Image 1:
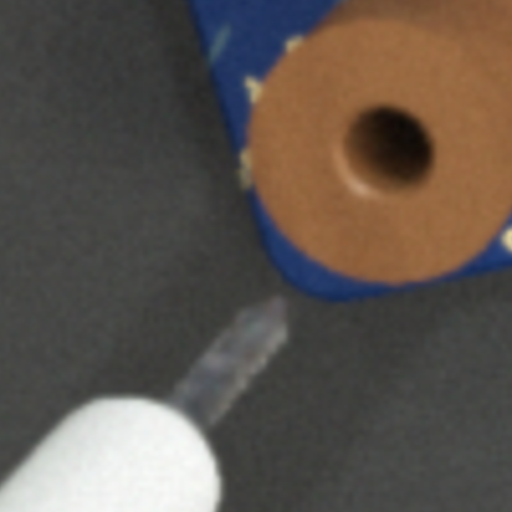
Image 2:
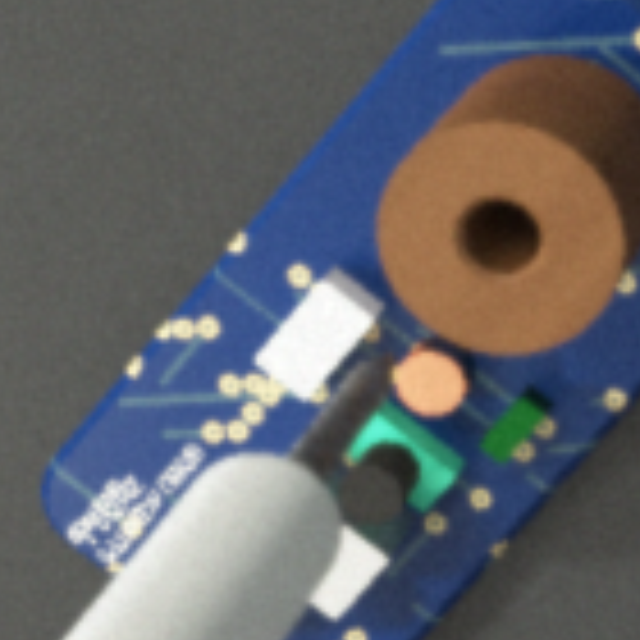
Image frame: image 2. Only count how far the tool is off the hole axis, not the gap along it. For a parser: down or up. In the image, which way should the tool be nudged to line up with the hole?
down
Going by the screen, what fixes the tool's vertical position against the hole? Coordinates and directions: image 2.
Bring it lower
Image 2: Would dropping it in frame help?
Yes
